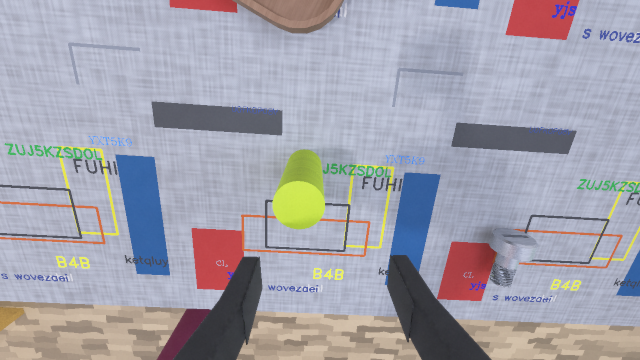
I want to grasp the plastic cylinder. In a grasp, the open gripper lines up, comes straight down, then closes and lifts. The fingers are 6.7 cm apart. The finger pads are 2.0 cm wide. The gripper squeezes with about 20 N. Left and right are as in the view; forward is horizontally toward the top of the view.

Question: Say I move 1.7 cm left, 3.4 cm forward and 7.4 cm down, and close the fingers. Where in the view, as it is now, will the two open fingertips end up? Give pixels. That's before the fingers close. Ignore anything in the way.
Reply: (254, 170) and (344, 170)

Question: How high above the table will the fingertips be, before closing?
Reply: 5.7 cm

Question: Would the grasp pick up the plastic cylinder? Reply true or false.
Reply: true

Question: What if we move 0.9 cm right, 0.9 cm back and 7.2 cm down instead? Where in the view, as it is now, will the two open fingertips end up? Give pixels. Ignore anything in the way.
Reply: (290, 223) and (374, 222)

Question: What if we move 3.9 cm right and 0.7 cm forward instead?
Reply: (335, 259) and (463, 258)

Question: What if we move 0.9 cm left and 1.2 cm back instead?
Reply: (245, 292) and (369, 290)

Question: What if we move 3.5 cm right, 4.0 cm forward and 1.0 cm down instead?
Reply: (328, 193) and (457, 193)

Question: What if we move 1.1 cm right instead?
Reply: (281, 272) and (408, 271)

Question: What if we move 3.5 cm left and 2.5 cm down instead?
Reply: (212, 246) and (321, 245)

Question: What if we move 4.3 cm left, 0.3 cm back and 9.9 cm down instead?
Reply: (234, 202) and (310, 202)
